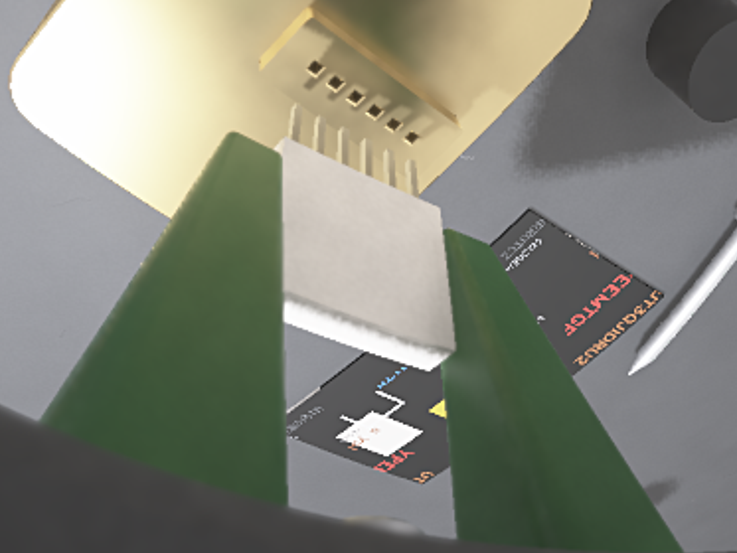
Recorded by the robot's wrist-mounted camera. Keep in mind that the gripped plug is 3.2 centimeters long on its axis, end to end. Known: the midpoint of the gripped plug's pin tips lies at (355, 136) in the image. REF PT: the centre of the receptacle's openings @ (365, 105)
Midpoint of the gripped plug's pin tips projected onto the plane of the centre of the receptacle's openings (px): (352, 124)
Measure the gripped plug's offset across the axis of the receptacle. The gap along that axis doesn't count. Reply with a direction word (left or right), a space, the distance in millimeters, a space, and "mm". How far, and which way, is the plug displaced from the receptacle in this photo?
left 2.4 mm
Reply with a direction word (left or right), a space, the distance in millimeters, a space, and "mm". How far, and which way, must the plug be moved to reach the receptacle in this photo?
right 2.4 mm
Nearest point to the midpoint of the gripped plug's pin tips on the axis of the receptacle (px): (368, 117)
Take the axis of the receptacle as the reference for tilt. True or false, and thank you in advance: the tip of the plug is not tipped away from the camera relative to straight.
True
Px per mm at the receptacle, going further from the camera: 6.4
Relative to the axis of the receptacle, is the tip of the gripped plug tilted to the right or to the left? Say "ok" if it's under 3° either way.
Right
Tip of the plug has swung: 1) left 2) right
2
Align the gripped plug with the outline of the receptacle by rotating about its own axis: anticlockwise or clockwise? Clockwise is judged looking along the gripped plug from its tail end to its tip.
Clockwise
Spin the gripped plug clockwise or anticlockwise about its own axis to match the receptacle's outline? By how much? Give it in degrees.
Clockwise, 10°
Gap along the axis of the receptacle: 3.2 mm
